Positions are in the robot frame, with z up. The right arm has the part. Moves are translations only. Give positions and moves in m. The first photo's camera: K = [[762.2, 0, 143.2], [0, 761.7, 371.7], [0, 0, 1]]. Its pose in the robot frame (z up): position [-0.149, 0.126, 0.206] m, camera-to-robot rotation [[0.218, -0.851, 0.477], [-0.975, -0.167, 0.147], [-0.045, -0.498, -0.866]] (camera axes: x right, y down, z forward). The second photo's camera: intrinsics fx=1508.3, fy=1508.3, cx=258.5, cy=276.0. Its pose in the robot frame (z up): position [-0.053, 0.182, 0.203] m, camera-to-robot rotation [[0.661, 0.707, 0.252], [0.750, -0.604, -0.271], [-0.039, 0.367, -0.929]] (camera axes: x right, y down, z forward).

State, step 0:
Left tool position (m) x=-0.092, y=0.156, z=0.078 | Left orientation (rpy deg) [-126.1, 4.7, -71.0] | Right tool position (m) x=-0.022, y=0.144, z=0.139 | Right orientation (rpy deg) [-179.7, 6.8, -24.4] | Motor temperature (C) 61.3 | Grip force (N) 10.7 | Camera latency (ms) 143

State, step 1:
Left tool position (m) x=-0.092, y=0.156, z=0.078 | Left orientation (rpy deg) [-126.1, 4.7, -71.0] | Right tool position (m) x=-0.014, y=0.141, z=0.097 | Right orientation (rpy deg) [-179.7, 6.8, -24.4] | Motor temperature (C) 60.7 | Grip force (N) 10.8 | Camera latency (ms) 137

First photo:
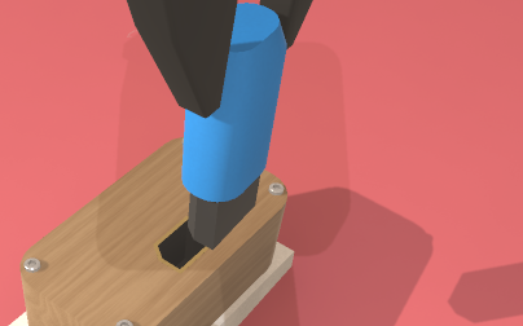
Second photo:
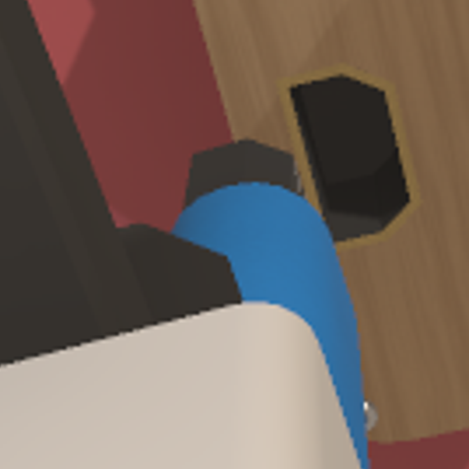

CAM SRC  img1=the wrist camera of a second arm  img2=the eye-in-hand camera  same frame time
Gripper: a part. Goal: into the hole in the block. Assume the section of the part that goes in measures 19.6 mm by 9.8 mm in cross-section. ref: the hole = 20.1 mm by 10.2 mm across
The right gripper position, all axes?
x=-0.014, y=0.141, z=0.097
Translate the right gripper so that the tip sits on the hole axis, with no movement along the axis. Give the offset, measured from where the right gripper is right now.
x=0.006, y=0.008, z=0.000
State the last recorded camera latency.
137 ms
